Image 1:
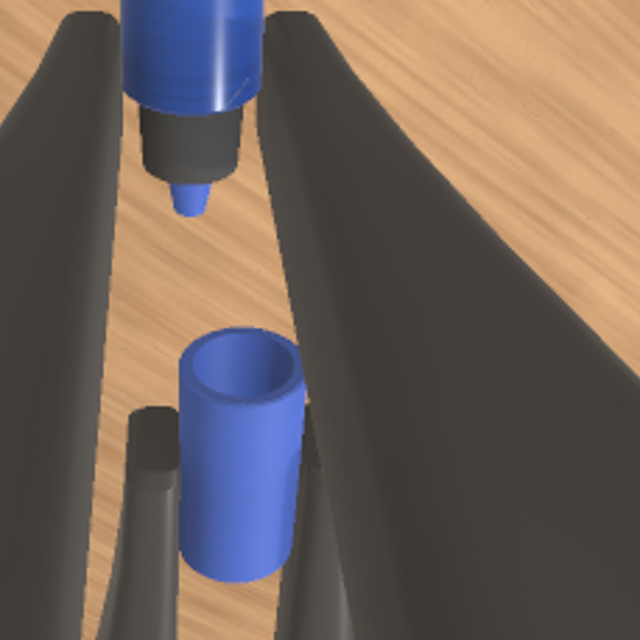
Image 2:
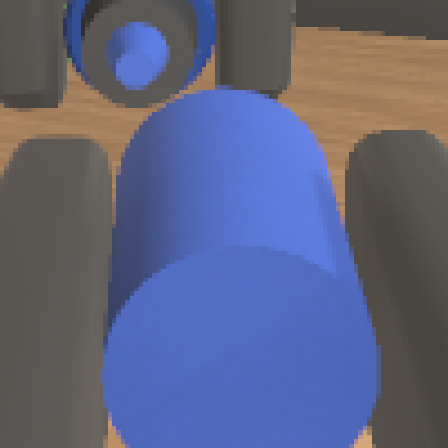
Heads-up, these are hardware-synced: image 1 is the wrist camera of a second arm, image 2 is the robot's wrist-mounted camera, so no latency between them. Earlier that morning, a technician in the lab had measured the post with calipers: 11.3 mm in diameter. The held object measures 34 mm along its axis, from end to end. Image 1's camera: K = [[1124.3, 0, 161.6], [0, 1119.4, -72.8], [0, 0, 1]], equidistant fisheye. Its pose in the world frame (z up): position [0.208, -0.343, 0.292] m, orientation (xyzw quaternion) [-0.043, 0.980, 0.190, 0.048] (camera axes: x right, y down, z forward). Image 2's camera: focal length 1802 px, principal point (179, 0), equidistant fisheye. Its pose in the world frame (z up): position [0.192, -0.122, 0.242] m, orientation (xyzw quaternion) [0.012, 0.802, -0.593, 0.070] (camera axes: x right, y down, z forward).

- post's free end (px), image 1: (189, 208)
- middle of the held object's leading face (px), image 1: (243, 363)
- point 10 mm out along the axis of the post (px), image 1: (188, 282)
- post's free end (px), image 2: (135, 69)
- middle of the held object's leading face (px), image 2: (222, 189)
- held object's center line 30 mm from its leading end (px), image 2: (238, 350)
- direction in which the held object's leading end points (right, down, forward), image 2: [-0.01, -0.21, 0.98]
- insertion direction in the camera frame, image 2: [0.00, -0.21, 0.98]
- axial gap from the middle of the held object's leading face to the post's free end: 25 mm
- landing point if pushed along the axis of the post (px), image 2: (215, 102)
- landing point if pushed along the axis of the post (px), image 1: (251, 194)
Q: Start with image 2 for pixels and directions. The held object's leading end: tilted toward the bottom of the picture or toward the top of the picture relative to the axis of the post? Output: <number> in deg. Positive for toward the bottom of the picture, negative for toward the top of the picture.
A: 0
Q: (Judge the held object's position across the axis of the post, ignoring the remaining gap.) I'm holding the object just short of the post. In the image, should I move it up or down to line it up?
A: up
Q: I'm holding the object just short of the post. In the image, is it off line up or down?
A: down
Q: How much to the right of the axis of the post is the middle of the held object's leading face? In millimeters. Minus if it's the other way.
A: 7
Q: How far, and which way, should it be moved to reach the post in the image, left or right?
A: 7 mm left
